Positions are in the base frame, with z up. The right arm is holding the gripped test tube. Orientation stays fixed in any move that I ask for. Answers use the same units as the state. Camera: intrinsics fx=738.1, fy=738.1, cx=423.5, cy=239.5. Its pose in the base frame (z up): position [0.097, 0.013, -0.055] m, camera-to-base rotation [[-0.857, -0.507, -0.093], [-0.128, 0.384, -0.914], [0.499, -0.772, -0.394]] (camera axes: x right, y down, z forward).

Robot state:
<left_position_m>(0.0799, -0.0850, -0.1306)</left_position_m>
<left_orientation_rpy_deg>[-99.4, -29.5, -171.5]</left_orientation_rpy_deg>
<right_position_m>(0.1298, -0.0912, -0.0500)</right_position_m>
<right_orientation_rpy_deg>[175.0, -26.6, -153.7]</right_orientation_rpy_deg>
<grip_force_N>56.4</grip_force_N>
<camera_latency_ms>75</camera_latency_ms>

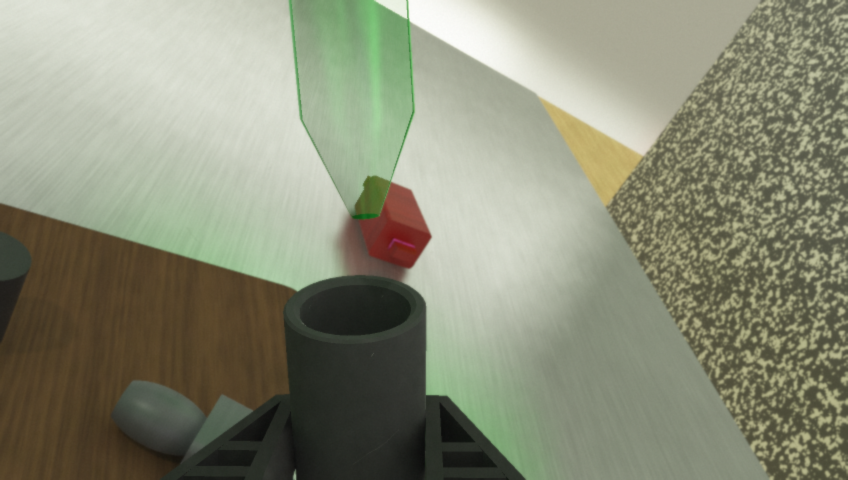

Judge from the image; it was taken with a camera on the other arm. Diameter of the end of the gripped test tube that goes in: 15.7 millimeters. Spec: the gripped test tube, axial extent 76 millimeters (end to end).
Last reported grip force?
56.4 N
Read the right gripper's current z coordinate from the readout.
-0.0500
